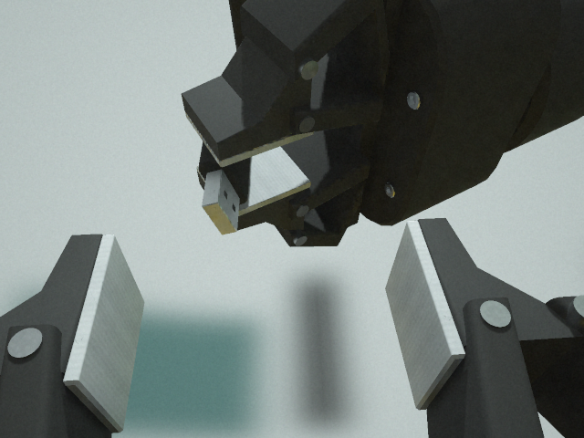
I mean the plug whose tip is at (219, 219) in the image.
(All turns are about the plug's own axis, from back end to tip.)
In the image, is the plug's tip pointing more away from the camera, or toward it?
Toward

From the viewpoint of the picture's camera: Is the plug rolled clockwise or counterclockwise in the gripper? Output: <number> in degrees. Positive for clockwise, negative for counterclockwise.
-18

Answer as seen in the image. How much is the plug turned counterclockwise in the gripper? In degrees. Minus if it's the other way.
+18

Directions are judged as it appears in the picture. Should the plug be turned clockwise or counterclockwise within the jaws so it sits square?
Clockwise

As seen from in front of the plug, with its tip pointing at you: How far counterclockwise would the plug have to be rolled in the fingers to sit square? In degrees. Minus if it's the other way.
-18
